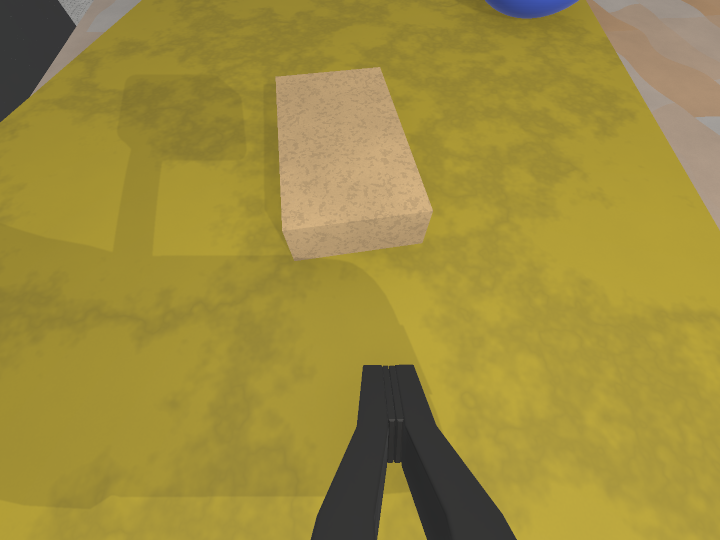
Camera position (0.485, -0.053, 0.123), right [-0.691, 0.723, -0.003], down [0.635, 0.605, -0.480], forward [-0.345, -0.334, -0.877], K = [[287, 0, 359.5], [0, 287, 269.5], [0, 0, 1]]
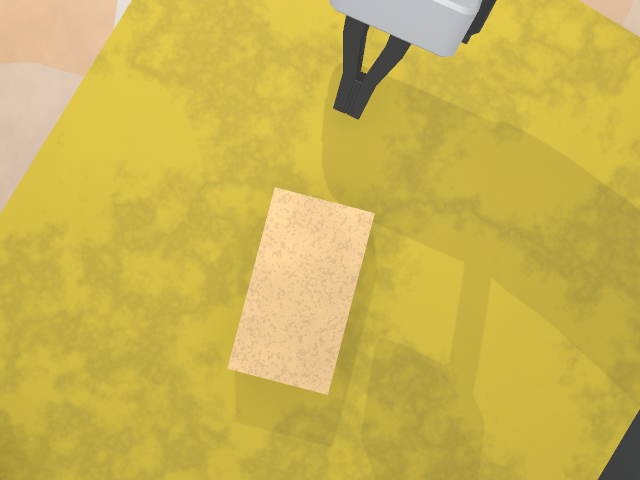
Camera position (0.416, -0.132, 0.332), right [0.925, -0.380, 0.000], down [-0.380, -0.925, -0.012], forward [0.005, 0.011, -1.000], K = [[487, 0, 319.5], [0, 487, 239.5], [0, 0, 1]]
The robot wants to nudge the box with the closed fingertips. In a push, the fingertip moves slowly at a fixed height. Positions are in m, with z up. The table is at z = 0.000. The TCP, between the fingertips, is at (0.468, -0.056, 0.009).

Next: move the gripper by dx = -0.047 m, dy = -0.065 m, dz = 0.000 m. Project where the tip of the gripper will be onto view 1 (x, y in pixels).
(352, 216)

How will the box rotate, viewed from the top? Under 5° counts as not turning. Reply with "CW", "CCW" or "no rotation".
no rotation
